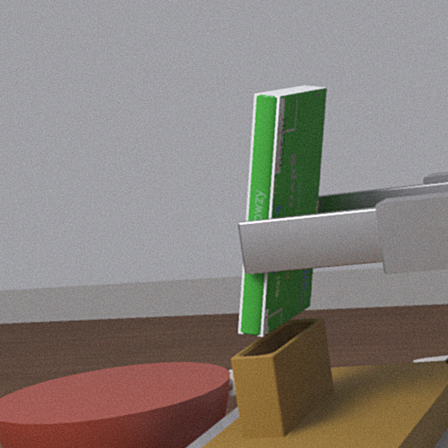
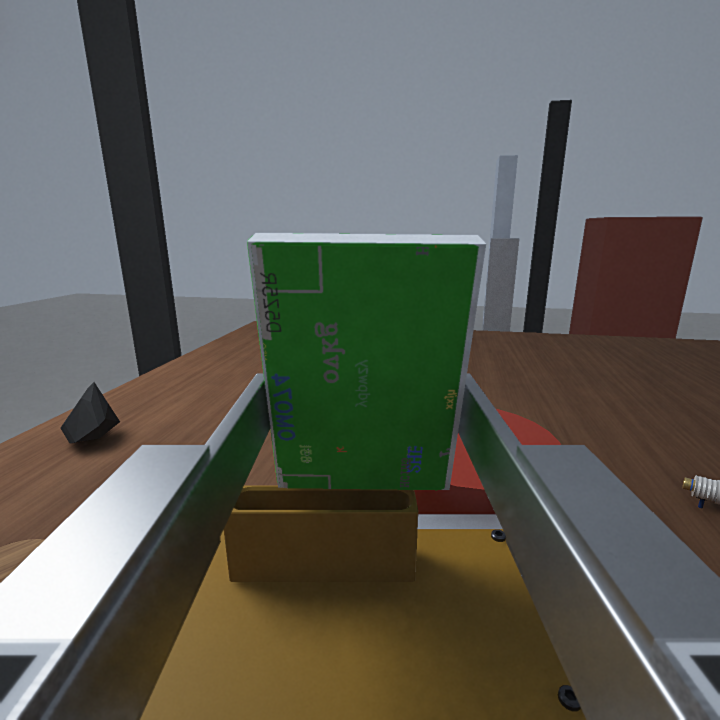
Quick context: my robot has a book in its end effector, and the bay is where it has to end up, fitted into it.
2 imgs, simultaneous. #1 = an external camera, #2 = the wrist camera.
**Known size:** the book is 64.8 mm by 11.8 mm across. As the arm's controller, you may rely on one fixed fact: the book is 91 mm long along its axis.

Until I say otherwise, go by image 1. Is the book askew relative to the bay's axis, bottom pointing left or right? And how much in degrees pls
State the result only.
11.7° left
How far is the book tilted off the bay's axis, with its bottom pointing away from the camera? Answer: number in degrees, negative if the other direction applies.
3.5
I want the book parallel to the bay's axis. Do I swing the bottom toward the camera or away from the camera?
Toward
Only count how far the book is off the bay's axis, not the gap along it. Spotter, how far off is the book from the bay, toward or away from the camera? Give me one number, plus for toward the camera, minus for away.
-16.1 mm
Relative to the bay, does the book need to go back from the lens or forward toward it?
Forward toward the lens, 16.1 mm.
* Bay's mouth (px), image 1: (279, 336)
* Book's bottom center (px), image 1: (275, 319)
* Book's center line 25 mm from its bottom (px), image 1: (280, 257)
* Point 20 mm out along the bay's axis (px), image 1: (272, 286)
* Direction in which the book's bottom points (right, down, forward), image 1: [-0.06, 0.98, 0.18]
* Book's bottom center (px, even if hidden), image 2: (362, 479)
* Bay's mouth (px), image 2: (321, 497)
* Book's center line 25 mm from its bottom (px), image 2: (362, 427)
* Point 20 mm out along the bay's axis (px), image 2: (320, 450)
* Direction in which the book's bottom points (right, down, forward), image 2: [-0.01, 0.87, 0.49]
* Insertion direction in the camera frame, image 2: [0.00, 0.95, 0.30]
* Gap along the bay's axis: 4.3 mm
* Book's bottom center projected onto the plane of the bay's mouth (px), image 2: (362, 488)
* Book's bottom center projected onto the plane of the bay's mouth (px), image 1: (277, 329)
